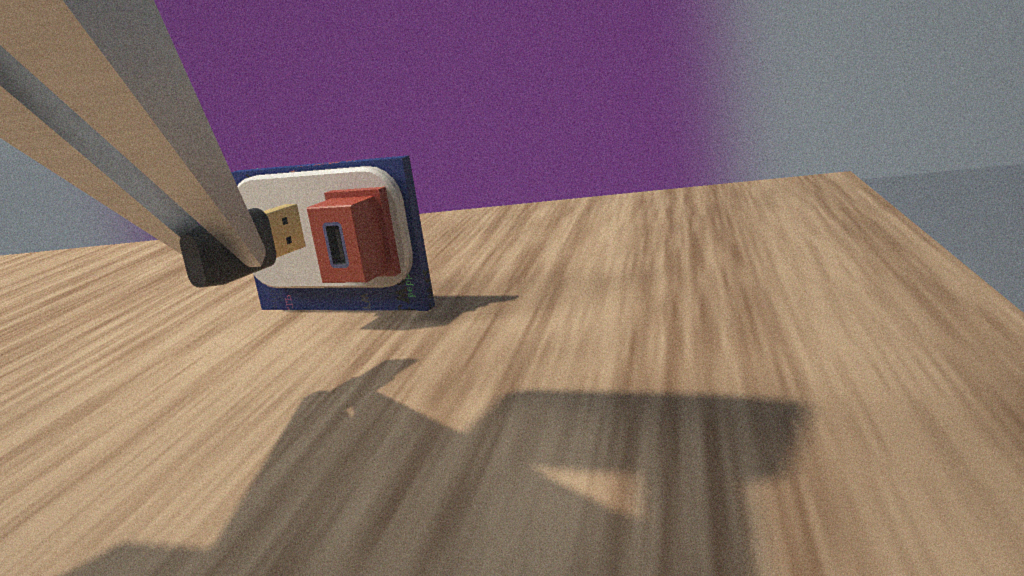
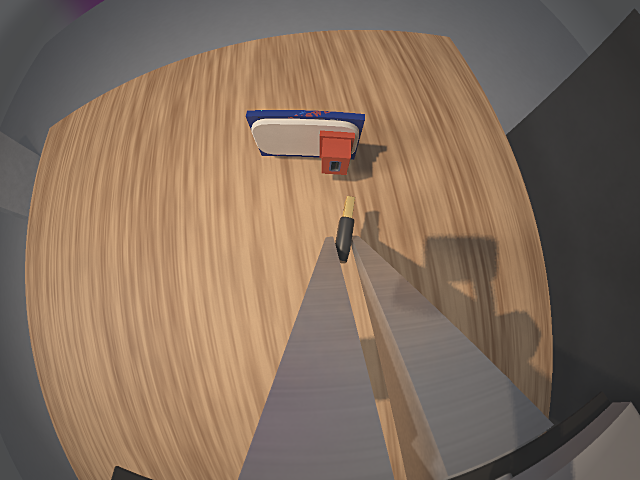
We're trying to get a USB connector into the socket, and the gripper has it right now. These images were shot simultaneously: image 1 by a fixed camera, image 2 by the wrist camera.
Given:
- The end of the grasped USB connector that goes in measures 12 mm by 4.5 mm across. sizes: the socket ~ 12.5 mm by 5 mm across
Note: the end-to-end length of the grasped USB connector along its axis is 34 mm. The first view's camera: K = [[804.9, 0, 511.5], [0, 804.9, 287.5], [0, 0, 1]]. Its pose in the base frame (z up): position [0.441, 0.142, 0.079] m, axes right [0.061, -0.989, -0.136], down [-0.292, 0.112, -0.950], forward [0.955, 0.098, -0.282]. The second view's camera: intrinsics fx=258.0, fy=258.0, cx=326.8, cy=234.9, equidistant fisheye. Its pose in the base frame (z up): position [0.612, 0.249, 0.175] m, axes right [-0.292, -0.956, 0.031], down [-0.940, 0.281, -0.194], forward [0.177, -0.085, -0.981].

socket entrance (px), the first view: (335, 245)
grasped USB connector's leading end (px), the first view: (296, 225)
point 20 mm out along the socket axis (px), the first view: (295, 263)
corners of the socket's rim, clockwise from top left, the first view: (325, 226), (338, 225), (346, 264), (333, 264)
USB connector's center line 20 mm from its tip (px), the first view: (239, 245)
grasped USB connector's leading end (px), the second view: (349, 199)
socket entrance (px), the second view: (335, 166)
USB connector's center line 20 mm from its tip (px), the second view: (344, 234)
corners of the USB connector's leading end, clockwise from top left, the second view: (347, 195), (355, 196), (352, 203), (344, 202)
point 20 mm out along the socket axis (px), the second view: (333, 196)
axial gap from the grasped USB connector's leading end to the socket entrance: 26.2 mm
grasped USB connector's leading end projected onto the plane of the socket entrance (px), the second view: (350, 157)
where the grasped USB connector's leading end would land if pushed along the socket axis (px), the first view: (350, 203)
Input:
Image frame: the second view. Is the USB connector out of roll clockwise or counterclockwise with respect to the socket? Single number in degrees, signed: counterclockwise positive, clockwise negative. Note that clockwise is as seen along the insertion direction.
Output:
-1
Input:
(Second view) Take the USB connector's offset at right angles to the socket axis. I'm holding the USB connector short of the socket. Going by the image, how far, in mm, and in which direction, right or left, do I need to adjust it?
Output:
9.3 mm, left
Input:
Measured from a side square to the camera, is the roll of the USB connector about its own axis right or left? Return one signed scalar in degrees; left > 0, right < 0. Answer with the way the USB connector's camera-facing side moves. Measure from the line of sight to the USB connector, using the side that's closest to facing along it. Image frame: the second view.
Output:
-5
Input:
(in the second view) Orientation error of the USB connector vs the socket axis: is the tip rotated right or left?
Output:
right
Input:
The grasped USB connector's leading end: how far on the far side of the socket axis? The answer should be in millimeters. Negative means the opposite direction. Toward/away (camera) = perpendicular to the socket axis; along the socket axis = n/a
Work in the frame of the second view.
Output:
-12.0
